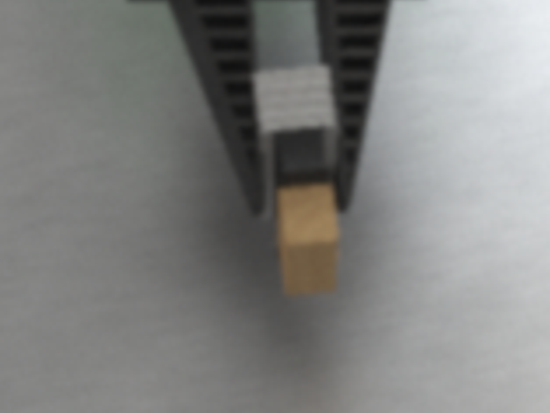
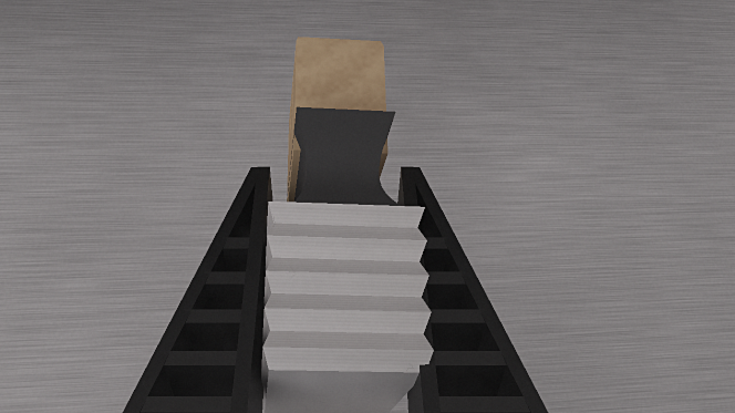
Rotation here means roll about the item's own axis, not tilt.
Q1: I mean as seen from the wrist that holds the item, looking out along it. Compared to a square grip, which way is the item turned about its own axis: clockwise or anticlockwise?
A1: clockwise
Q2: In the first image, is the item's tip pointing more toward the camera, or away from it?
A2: toward
